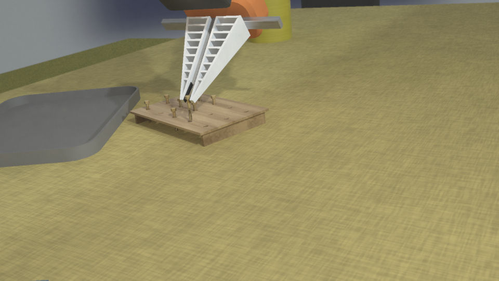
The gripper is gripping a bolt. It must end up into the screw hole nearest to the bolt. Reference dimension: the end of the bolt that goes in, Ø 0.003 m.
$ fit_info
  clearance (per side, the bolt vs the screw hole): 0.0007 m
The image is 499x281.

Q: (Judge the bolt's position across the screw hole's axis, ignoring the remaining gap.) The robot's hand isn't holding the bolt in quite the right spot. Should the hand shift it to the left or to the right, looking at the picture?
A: It should shift it to the left.
